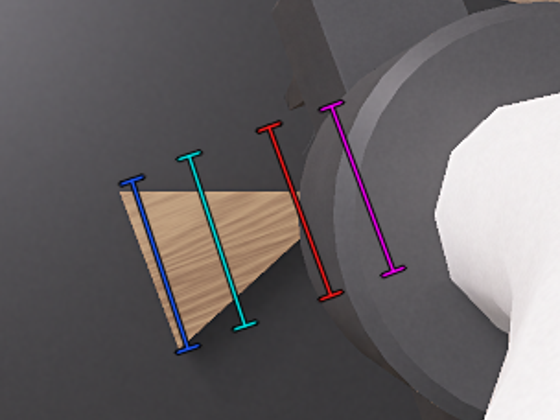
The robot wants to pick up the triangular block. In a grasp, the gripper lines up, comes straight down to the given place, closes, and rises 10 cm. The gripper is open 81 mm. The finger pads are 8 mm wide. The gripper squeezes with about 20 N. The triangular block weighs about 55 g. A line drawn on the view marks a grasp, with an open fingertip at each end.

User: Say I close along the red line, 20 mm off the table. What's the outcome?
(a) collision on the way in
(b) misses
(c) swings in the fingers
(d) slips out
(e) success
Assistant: e
